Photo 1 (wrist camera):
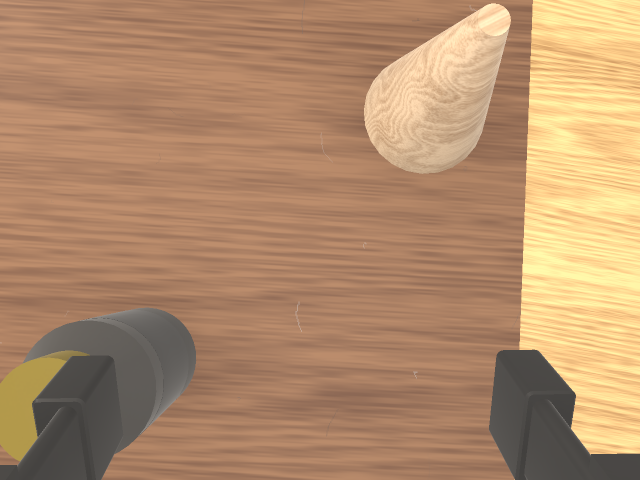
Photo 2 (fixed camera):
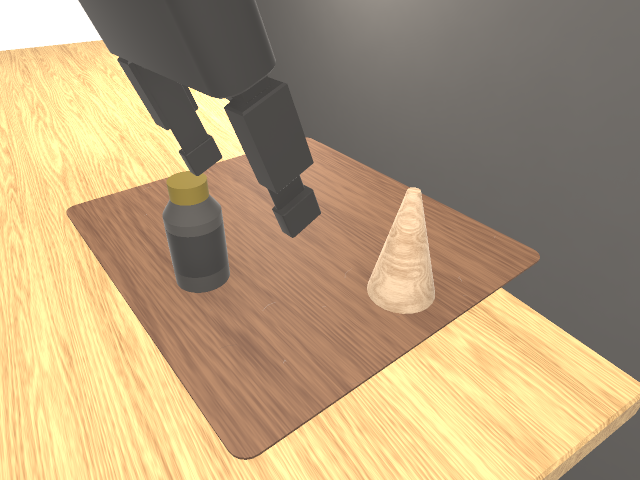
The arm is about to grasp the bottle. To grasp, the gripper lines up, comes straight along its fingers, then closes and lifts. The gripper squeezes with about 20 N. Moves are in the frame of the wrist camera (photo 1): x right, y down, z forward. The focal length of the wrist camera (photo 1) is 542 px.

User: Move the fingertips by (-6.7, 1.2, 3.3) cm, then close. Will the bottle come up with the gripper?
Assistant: Yes.

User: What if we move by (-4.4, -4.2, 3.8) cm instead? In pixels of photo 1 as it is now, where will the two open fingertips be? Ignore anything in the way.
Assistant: (18, 221) and (307, 219)
